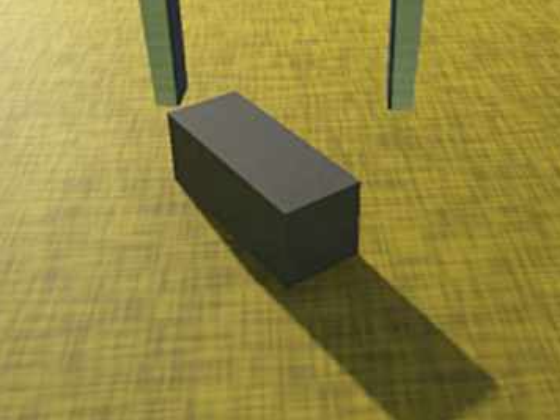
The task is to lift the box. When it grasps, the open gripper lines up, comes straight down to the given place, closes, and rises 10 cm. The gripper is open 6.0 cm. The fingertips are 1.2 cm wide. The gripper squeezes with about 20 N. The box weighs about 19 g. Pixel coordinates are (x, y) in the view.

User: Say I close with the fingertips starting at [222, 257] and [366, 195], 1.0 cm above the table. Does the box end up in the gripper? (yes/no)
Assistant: yes
